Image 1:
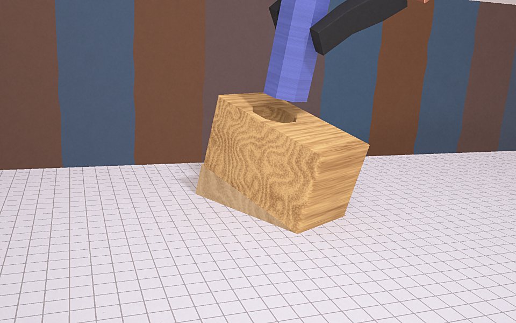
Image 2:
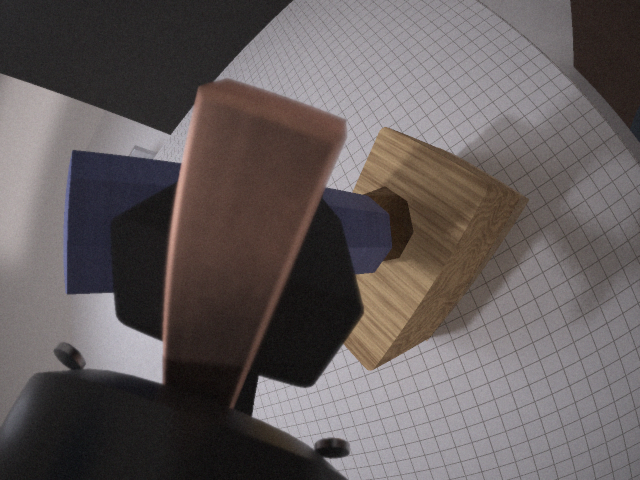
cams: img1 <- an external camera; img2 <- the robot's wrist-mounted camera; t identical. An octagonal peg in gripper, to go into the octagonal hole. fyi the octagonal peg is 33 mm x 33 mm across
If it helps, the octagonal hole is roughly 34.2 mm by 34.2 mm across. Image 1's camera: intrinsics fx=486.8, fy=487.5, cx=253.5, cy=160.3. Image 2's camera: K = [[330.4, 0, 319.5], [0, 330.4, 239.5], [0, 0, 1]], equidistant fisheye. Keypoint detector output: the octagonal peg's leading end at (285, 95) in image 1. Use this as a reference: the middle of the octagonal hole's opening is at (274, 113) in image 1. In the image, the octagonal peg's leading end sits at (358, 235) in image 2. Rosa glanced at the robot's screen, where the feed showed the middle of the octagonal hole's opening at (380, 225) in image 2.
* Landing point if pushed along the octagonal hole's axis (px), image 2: (380, 234)
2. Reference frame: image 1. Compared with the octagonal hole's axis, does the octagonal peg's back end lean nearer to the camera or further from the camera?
Further
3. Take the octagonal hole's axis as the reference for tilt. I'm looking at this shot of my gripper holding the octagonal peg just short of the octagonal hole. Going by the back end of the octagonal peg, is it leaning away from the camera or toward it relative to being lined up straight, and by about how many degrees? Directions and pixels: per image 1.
Away from the camera, 2°
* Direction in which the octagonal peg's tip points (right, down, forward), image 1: [-0.18, 0.91, 0.36]
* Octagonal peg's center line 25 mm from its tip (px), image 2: (318, 233)
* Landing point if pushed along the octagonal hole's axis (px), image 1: (279, 115)
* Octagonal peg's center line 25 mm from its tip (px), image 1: (292, 62)
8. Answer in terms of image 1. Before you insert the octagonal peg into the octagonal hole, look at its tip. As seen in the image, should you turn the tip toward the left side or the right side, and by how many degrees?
The left side, 3 degrees
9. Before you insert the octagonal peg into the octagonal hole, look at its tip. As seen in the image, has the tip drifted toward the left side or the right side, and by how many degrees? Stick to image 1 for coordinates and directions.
The right side, 3 degrees
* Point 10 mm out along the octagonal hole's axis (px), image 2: (367, 225)
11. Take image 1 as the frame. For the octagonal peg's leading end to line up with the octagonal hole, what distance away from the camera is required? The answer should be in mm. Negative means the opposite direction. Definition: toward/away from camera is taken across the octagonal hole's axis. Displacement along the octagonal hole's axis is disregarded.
0.3
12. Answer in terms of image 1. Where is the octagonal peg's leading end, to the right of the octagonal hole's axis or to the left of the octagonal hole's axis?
Right
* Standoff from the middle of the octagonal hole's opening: 16.6 mm
